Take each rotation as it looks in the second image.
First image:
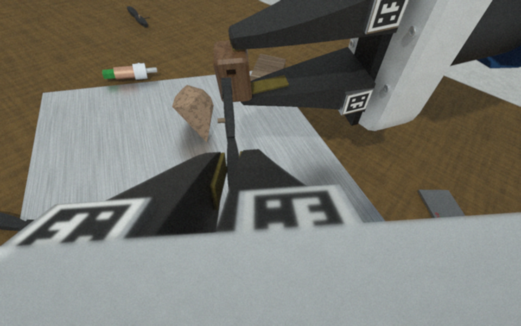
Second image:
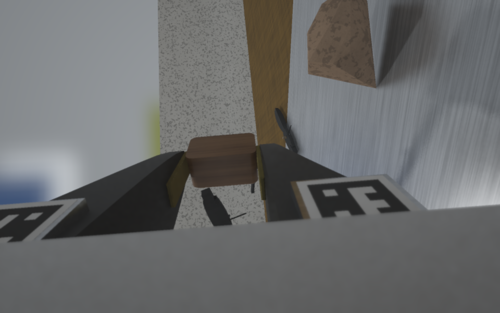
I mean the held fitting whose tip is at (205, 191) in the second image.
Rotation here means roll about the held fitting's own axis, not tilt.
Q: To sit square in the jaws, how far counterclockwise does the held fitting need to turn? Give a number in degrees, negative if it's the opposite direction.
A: -10
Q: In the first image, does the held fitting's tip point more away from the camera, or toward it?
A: Away
